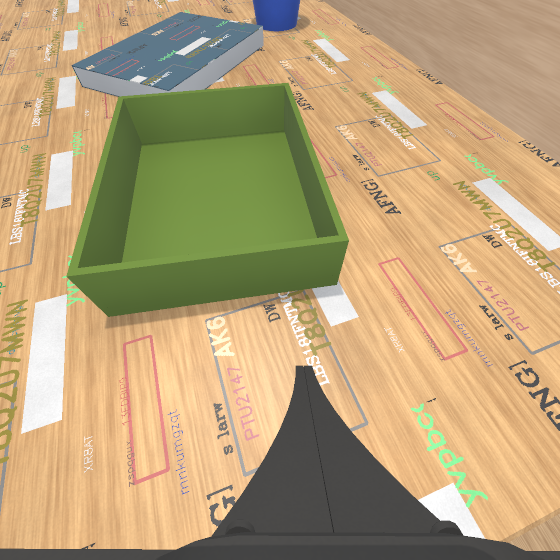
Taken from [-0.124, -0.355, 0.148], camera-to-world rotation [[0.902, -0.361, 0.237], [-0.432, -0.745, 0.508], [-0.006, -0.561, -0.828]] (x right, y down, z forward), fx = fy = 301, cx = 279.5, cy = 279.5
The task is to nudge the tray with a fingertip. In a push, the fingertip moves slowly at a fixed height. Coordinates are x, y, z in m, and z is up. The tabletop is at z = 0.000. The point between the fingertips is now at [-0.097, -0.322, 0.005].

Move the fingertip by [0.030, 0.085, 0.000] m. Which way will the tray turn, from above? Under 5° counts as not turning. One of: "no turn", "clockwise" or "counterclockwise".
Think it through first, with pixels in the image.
The push goes from [303, 376] to [282, 234].
In the image, it goes mostly up.
The center of mass is at [216, 187]. Projected to the push's height, it's at [218, 195].
The push's line passes right of the center of mass.
Pushing up, right of the center of mass, turns it counterclockwise.
Answer: counterclockwise
